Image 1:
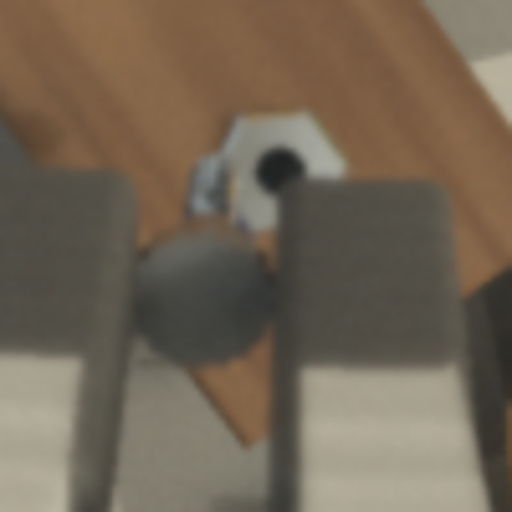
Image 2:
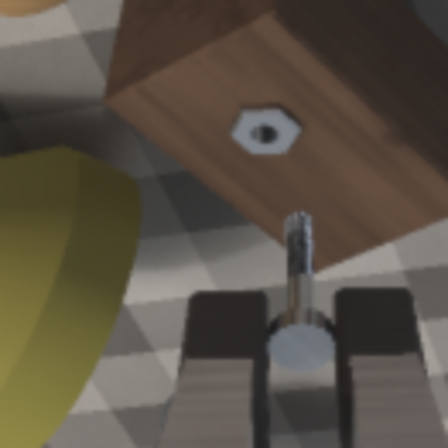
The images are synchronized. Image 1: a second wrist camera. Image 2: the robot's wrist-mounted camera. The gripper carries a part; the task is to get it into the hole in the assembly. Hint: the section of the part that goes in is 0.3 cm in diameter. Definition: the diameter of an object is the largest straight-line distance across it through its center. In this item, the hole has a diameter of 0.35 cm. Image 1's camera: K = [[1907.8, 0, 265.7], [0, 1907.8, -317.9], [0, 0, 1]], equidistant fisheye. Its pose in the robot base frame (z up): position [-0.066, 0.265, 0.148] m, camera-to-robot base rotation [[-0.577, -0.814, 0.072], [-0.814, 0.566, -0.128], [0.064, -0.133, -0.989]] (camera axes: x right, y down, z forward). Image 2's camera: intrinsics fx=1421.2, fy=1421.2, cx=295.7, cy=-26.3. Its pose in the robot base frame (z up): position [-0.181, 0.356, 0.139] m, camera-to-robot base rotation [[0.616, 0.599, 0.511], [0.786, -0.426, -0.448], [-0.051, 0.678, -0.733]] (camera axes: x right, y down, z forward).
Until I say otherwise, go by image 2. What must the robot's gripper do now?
Swing the part's tail end 3° to the left and 11° further from the camera, pivoting on its tip. Move the part 4.8 mm to the left and 0.8 mm nearer to the camera. Then push it straight in.
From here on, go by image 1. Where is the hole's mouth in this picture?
(281,172)
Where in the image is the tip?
(215,177)
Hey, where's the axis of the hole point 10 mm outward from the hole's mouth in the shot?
(293,193)
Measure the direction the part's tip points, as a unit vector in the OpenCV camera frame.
[0.01, -0.05, 1.00]
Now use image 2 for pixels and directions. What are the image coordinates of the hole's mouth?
(265,134)
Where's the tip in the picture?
(298,220)
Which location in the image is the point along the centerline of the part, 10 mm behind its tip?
(300,281)
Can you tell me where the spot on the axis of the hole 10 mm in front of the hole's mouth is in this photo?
(259,199)
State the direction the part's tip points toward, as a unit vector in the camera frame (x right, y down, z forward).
[-0.01, -0.53, 0.85]
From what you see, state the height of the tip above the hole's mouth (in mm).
12.0
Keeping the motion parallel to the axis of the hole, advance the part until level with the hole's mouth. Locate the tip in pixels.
(303,141)
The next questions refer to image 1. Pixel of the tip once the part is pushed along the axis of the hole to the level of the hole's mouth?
(208,154)
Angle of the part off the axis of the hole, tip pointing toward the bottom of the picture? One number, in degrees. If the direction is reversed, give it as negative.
-11
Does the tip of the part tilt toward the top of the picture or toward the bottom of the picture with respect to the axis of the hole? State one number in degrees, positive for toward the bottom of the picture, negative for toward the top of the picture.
-11
